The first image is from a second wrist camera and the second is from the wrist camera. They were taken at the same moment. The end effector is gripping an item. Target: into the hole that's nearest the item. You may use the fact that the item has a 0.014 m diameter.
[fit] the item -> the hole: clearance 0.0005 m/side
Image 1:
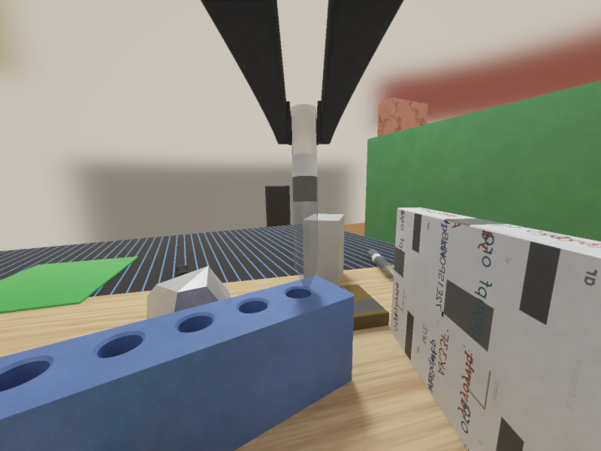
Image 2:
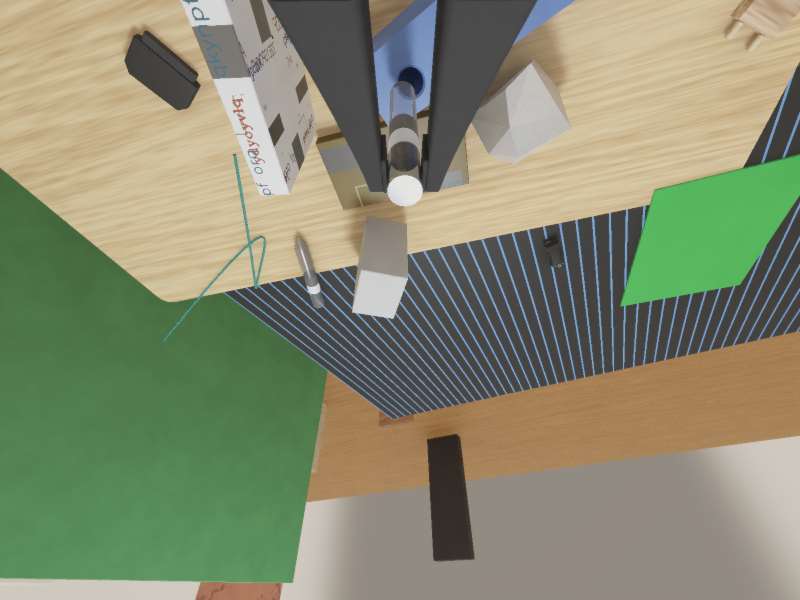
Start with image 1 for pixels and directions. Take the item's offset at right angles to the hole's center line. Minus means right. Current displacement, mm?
-4.9 mm
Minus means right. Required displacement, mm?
4.9 mm
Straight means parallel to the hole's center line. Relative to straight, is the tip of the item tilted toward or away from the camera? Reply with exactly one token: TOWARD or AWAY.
TOWARD
